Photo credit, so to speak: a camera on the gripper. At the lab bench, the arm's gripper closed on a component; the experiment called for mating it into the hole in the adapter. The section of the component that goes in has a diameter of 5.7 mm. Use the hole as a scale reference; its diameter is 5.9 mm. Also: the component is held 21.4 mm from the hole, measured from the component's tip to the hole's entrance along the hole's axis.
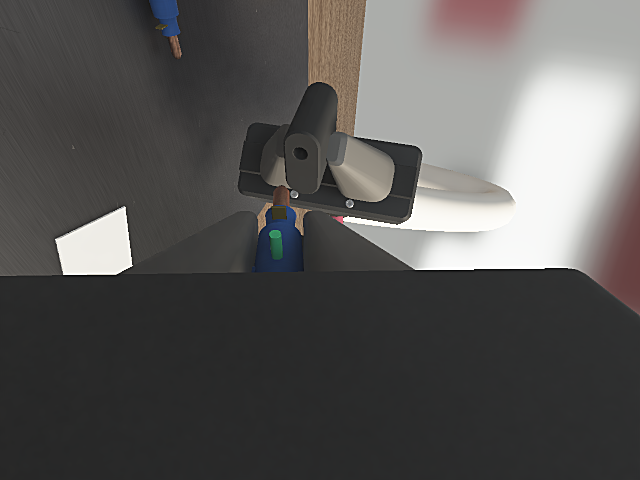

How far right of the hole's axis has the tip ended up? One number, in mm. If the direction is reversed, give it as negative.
-1.5
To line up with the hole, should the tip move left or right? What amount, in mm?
1.5 mm right
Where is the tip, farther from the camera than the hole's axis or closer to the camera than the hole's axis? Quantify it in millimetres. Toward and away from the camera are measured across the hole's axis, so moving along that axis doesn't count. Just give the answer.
0.1 mm closer
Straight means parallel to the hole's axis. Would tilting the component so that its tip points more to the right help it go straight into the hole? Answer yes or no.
yes
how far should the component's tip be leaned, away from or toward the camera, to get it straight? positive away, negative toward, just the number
-9°
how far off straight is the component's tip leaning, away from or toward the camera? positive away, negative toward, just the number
+9°
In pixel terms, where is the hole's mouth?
(300, 153)
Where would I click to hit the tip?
(281, 188)
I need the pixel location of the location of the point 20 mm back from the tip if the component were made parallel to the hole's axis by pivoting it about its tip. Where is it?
(265, 229)
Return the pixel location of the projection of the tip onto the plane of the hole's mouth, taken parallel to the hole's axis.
(296, 151)
